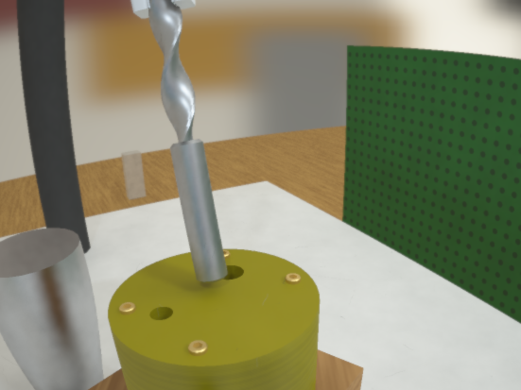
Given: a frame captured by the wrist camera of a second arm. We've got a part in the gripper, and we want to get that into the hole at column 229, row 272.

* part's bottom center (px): (212, 278)
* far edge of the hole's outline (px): (228, 265)
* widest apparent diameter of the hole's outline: 30 px
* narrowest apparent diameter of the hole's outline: 14 px
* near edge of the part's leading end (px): (212, 282)
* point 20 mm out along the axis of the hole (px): (225, 226)
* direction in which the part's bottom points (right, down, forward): [0.16, 0.95, 0.26]
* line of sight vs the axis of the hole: 61.0°
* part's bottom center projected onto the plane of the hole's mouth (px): (213, 289)
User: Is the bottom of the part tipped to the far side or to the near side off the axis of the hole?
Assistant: near side
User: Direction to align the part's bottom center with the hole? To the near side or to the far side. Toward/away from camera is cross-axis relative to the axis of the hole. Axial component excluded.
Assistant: far side
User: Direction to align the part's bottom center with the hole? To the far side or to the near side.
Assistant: far side
